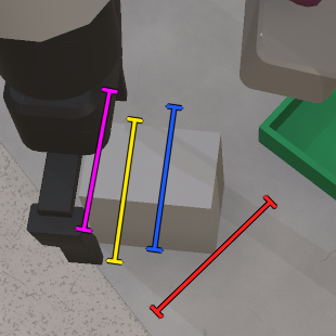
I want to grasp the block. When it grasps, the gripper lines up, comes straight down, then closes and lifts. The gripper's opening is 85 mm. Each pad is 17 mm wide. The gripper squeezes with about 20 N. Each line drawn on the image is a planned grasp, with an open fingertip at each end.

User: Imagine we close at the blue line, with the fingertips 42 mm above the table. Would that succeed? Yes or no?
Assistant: Yes
